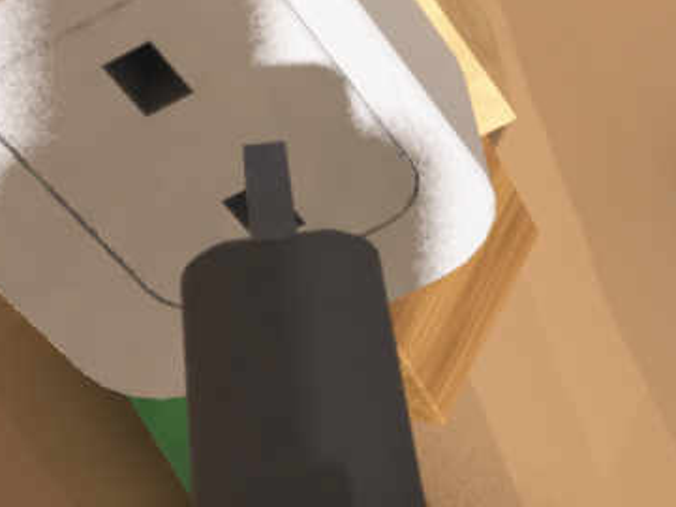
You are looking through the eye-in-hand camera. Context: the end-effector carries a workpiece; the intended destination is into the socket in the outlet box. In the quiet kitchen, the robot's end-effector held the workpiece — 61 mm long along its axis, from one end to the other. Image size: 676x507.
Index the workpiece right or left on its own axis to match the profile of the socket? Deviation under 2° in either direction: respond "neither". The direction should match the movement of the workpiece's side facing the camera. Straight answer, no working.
Left
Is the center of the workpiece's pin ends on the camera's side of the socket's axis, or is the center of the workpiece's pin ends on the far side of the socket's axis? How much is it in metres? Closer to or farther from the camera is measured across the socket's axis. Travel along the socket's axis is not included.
Far side, 0.004 m
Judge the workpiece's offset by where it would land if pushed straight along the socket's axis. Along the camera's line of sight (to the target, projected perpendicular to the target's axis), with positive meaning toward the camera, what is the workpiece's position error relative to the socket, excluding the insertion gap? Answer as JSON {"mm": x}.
{"mm": -4}
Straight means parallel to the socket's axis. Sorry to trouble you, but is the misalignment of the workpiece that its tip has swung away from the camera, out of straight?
No
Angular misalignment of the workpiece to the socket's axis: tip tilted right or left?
Left
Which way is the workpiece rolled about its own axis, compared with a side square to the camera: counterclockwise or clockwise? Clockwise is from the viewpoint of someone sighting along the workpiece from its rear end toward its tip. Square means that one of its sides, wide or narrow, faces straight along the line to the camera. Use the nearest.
Clockwise
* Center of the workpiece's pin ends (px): [269, 239]
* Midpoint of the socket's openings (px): [208, 148]
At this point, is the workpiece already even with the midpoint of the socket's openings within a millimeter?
No
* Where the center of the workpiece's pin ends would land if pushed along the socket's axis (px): [264, 175]
